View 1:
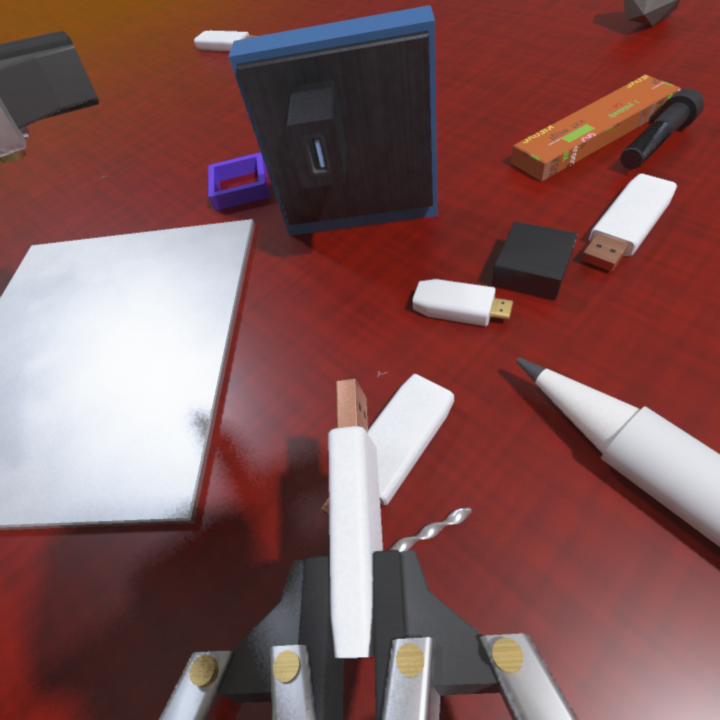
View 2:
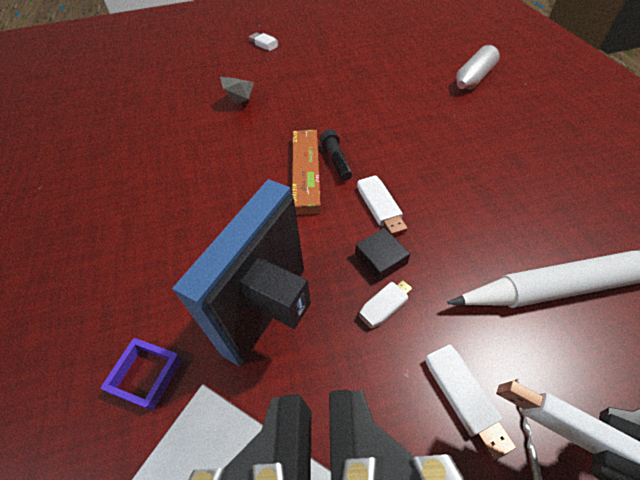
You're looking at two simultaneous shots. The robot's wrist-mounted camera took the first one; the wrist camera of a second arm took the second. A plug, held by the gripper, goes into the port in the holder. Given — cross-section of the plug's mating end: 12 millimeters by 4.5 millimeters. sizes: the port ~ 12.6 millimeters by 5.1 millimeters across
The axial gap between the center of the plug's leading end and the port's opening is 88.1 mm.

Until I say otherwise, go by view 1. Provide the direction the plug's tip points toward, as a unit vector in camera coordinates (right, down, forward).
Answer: [-0.04, -0.89, 0.45]

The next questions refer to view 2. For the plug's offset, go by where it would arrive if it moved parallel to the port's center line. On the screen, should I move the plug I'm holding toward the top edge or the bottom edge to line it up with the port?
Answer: bottom

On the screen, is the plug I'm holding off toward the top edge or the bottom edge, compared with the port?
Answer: top

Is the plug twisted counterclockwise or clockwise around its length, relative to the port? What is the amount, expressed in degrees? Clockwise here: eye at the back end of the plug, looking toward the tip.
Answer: counterclockwise, 5°

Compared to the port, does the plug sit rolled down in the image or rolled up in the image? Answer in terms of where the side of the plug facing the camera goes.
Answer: down

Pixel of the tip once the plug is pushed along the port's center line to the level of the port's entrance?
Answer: x=312, y=296

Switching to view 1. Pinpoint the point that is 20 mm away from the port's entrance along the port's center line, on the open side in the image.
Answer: x=315, y=192

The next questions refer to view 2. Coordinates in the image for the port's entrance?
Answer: x=300, y=305

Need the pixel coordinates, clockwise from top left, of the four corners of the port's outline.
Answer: x=302, y=294, x=304, y=307, x=299, y=316, x=296, y=303

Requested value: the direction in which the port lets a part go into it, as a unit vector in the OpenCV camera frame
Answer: [-0.87, -0.36, 0.32]

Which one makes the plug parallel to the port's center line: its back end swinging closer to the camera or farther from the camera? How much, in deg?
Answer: closer, 8°

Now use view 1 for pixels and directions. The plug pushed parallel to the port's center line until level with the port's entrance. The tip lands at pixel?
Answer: x=348, y=170

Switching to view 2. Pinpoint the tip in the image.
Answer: x=503, y=387

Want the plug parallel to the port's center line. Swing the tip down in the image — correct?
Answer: yes

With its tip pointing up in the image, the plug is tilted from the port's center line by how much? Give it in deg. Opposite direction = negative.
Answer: 3

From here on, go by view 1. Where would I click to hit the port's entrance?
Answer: x=317, y=155

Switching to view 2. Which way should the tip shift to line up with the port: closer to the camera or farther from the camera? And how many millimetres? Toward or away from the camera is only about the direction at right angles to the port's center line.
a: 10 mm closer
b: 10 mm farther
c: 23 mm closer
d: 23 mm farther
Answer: a

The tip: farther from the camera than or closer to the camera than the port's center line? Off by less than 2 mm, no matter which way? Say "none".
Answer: farther

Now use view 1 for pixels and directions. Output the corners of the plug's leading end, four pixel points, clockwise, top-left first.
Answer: x=336, y=380, x=355, y=377, x=366, y=397, x=348, y=399

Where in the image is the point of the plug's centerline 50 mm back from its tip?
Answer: x=360, y=634

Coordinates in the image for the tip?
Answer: x=351, y=389

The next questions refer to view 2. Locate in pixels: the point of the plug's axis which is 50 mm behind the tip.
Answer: x=634, y=458

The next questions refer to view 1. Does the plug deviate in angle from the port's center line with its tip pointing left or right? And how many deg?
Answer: left, 2°

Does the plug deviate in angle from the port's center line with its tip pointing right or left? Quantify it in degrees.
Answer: left, 2°

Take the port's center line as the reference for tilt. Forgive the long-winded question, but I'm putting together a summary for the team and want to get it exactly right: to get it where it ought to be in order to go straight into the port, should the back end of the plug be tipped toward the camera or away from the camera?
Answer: Toward

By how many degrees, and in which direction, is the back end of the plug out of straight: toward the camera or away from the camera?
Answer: 8°, away from the camera
